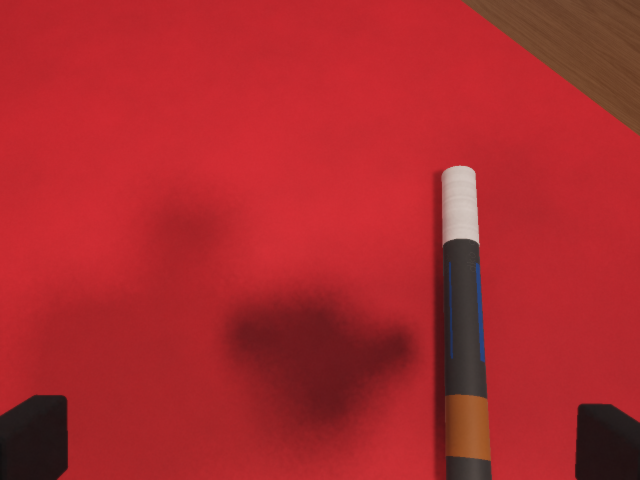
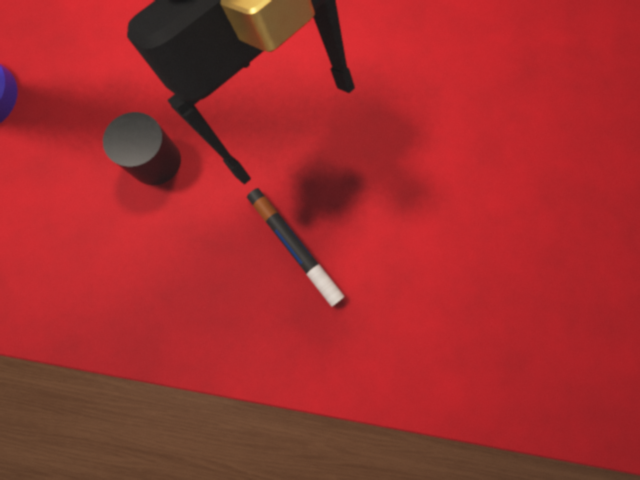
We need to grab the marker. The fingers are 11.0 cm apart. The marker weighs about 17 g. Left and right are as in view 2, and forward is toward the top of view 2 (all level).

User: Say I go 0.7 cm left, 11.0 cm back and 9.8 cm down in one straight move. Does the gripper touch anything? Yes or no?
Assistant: Yes
